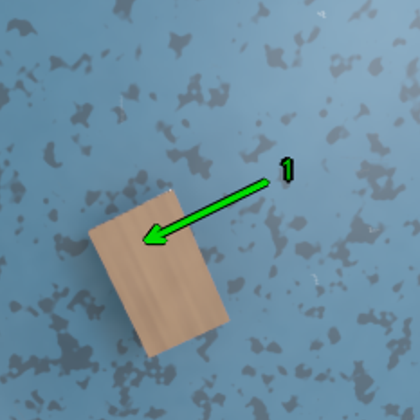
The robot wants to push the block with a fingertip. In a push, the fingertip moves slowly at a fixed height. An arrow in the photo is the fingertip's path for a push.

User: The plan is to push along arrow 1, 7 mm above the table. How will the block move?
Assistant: It slides, and turns counterclockwise by about 35° (seen from above).
